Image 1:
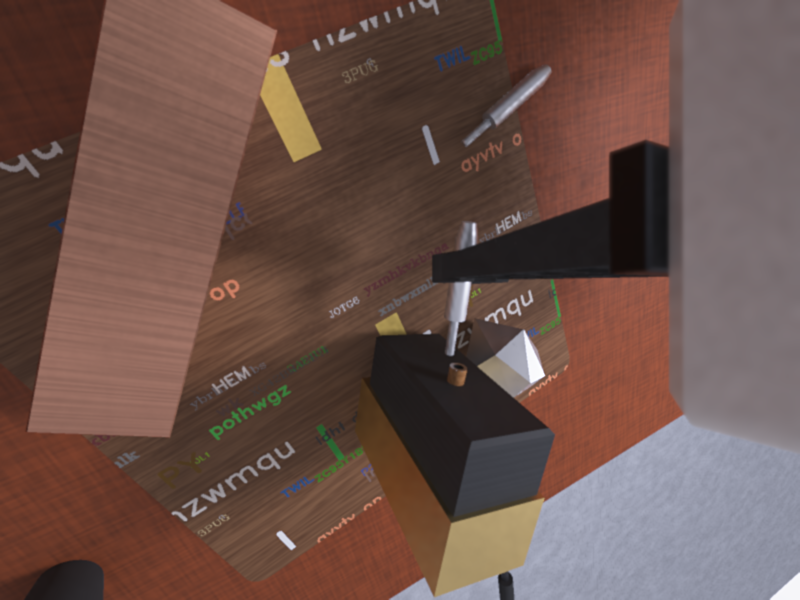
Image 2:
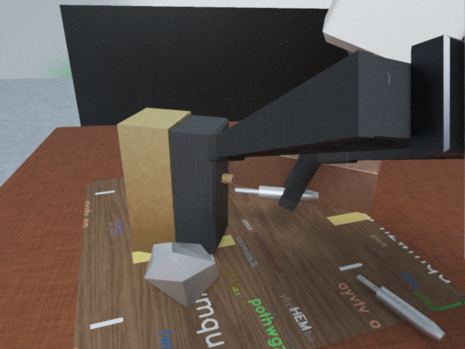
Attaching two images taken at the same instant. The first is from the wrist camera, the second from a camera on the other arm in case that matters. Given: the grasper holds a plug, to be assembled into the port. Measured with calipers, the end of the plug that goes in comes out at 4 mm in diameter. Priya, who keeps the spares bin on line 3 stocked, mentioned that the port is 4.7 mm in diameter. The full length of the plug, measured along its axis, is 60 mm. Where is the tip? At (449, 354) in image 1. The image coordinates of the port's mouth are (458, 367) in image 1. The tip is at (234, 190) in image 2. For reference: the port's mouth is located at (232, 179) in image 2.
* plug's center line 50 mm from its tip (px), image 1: (465, 245)
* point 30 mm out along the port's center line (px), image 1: (472, 302)
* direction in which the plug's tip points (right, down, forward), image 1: [-0.10, 0.94, 0.33]
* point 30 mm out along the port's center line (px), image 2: (273, 184)
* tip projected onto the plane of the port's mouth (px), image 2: (232, 189)
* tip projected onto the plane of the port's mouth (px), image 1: (448, 358)
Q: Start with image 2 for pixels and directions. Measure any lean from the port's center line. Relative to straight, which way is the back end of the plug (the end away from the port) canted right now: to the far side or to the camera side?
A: Far side
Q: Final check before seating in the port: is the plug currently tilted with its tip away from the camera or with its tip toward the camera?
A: It is tilted with its tip 3° toward the camera.
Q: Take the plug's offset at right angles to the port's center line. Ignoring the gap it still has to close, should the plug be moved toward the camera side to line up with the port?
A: Yes
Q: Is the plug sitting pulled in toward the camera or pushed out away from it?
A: Pushed out away from the camera, 4.2 mm.
